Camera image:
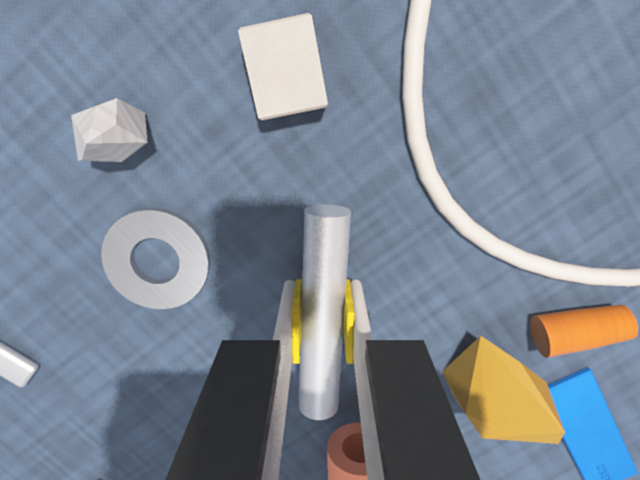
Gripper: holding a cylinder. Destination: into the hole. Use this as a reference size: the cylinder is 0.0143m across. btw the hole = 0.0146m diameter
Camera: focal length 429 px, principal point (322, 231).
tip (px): (318, 405)
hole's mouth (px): (361, 447)
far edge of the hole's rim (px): (360, 432)
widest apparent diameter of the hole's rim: 39 px
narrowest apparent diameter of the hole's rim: 30 px
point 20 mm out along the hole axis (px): (361, 402)
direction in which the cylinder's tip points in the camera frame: [-0.04, 0.94, 0.33]
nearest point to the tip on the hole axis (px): (361, 406)
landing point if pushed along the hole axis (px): (319, 445)
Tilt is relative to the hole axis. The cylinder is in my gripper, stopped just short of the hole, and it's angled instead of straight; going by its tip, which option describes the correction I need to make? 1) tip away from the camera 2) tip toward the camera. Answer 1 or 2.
2
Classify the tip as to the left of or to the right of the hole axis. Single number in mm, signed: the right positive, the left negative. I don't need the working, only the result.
-15.6
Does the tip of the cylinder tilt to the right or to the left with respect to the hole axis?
left
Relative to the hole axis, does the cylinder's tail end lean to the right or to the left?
right
